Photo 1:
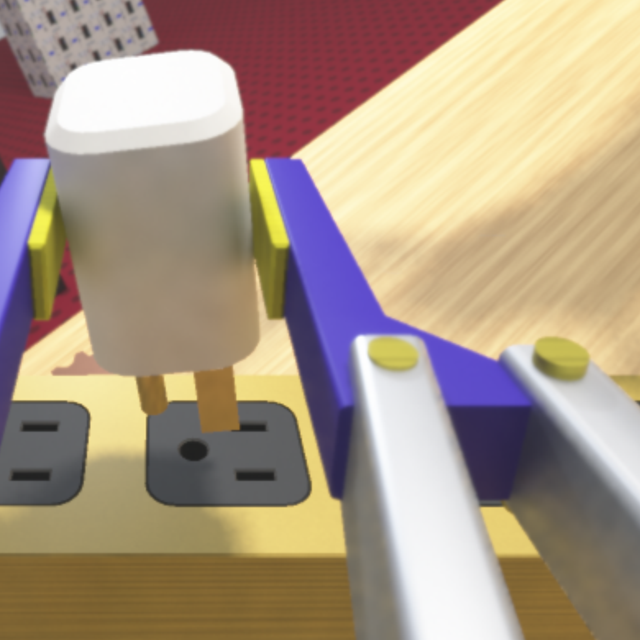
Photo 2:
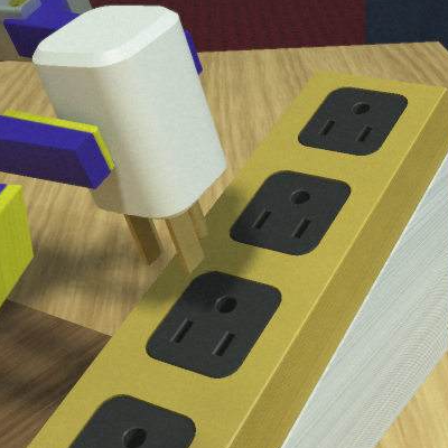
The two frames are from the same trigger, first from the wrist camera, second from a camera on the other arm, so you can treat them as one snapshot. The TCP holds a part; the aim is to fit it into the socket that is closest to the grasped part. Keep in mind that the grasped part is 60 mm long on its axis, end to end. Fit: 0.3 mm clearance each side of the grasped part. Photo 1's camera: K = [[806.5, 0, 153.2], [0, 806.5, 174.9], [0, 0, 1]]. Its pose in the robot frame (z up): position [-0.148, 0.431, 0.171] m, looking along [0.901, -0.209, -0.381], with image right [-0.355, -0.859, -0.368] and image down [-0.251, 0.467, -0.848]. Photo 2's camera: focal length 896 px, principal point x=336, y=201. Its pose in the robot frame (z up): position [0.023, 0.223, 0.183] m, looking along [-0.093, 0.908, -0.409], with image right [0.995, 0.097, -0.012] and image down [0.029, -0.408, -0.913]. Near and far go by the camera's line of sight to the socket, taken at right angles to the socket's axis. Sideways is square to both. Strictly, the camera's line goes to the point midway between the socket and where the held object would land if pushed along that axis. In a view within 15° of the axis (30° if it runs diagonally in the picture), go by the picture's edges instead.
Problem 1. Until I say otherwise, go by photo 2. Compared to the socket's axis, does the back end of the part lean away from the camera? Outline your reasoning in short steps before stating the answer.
If it were straight, the part would be seen about 48° from end-on
It's seen about 57° from end-on
Its back end leans 57 - 48 = 9° away from the camera, so its tip points towards the camera
Answer: Yes
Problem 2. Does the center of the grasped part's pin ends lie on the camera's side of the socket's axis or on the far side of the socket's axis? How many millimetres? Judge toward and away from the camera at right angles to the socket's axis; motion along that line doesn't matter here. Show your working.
Photo 2: tip at x=187, y=249, socket at x=214, y=321
Photo 1: tip at x=188, y=404, socket at x=224, y=449
Let g be the gap along the axis, d the offset away from photo 2's camera, and s the offset to the right in photo 2
s ≈ 1.0 mm
In photo 2 it looks 18.9 mm out along the axis: 0.68 g + 0.73 d = 18.9
In photo 1 it looks 7.0 mm out along the axis: 0.73 g - 0.56 d + 0.38 s = 7.0
Solving: g = 16.9 mm, d = 10.2 mm
Answer: Far side, 10.2 mm
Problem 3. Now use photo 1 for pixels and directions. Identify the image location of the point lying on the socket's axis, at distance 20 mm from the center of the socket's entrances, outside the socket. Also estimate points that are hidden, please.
x=228, y=363
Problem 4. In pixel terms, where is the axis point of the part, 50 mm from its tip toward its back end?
x=150, y=150
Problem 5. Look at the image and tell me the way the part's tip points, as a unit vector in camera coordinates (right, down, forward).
[0.13, 0.86, 0.49]
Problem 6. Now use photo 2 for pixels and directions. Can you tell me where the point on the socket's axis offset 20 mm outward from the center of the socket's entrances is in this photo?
x=190, y=268
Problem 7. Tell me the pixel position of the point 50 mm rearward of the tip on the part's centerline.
x=118, y=69
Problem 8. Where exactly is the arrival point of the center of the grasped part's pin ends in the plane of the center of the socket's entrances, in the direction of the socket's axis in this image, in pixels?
x=206, y=293
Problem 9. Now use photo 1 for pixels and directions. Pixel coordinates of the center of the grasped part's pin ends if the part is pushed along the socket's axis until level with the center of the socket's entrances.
x=187, y=477
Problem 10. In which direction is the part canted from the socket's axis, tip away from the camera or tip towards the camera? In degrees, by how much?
Away, 6°
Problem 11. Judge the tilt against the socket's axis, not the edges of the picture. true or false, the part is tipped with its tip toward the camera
false
